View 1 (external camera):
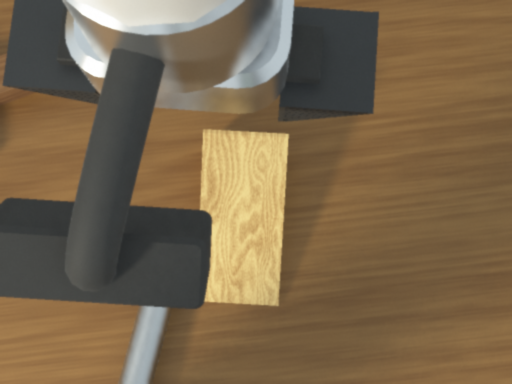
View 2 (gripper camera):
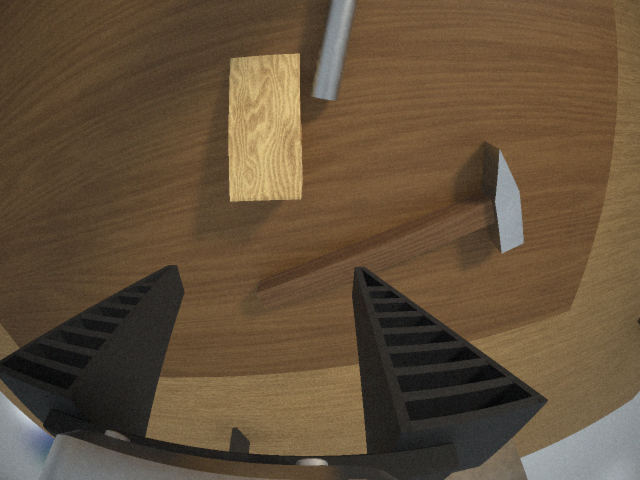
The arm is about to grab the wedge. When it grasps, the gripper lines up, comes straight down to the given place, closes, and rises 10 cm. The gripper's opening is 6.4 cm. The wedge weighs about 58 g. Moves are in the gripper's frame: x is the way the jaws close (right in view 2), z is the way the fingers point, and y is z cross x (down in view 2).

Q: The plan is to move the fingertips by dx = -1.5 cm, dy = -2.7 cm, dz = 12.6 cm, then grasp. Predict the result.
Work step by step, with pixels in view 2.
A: Open fingertips: (220, 135) and (311, 133)
Their height above the table: 1.6 cm
Way in: clear.
The fingers overlap it by 1.0 cm from their tips.
Width at the pads: 4.8 cm
Once gripped, the pads press on it head-on.
Weight: about 58 g
Center of mass: (266, 142), 0.7 cm horizontally from the middle of where it's gripped
The pads can hold that.
Answer: It's held firmly, and lifts cleanly.

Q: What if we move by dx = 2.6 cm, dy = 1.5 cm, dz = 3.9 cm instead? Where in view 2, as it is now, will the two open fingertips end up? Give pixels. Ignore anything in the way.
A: (263, 256) and (392, 256)

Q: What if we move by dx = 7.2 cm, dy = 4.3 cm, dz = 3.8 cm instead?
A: (354, 300) and (462, 295)

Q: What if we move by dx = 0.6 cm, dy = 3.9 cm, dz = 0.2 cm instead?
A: (216, 344) and (359, 346)

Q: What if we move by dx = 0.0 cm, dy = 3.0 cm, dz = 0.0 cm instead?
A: (197, 333) and (346, 337)

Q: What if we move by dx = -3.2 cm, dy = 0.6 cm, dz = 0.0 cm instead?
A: (117, 286) and (263, 293)

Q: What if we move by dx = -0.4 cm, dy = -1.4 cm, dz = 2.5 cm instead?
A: (186, 216) and (339, 215)

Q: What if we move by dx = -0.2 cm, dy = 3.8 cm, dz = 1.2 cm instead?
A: (203, 325) and (338, 329)

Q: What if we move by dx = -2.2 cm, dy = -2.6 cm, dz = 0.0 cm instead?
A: (113, 218) and (288, 215)
